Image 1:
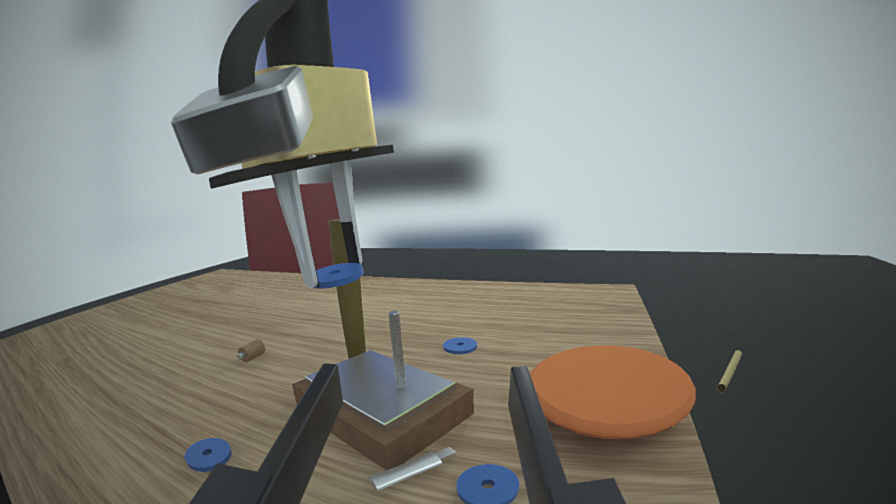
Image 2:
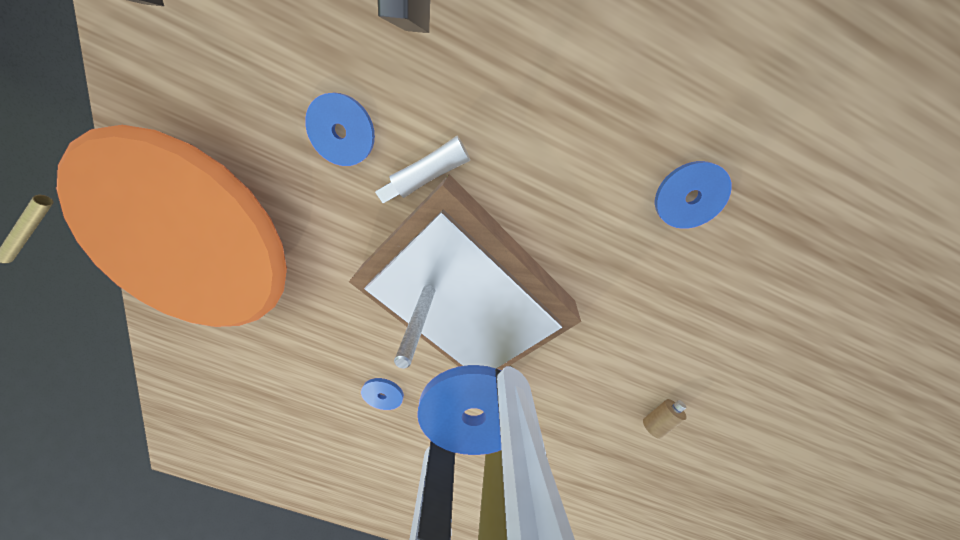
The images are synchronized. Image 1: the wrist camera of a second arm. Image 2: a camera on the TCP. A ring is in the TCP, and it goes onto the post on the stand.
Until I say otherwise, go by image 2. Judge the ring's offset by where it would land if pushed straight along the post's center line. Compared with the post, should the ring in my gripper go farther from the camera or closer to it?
It should go farther from the camera.
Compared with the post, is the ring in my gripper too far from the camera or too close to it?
It's too close to the camera.
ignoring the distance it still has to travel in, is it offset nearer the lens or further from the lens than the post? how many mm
nearer the lens, 19.6 mm
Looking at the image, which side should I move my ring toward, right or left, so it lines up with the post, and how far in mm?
Left, 30.0 mm
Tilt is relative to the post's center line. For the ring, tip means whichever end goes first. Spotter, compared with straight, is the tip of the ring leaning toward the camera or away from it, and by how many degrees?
Away from the camera, 6°
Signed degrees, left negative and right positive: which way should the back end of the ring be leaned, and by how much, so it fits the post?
-4°
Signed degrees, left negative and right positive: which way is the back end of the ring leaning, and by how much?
+4°
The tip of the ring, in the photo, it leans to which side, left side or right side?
left
